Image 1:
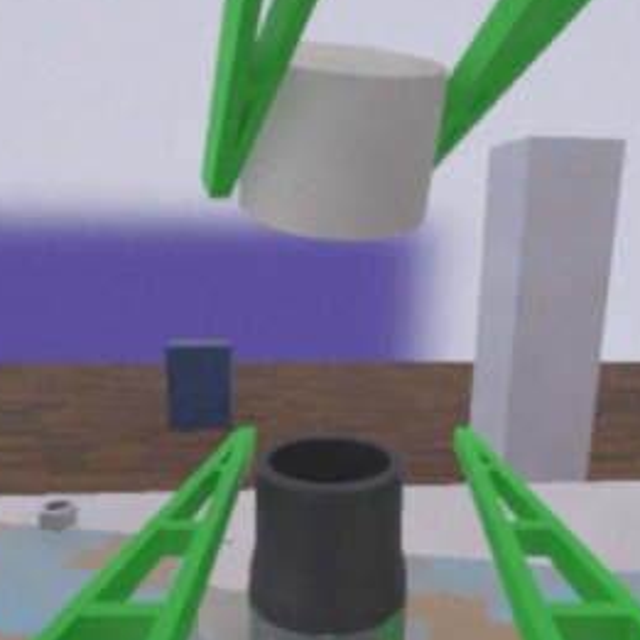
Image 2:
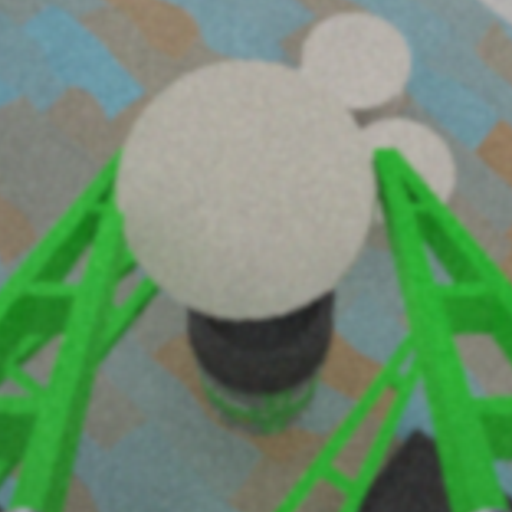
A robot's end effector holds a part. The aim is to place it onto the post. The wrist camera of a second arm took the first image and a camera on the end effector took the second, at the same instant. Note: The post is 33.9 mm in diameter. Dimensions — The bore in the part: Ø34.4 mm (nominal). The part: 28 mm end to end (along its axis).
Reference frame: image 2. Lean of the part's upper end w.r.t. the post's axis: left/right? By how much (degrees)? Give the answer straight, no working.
Left, 8 degrees
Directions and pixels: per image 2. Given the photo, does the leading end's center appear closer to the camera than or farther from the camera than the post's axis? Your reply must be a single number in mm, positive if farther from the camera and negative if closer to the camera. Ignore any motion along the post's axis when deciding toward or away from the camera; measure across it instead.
+1.8
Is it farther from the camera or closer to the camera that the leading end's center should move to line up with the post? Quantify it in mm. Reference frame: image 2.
Closer, 1.8 mm
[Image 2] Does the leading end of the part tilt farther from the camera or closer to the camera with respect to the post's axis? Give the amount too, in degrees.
Farther, 18 degrees
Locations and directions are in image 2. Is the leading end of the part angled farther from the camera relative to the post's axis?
Yes
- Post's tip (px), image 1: [329, 458]
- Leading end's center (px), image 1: [333, 206]
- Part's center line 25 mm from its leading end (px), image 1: [342, 76]
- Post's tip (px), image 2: [260, 291]
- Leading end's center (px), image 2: [267, 199]
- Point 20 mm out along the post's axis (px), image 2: [260, 266]
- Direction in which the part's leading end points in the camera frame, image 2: [0.14, 0.18, 0.97]
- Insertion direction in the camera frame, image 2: [0.00, 0.47, 0.88]
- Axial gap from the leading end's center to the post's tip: 55.5 mm
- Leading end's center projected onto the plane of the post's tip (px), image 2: [265, 284]
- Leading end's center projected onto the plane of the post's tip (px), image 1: [329, 455]
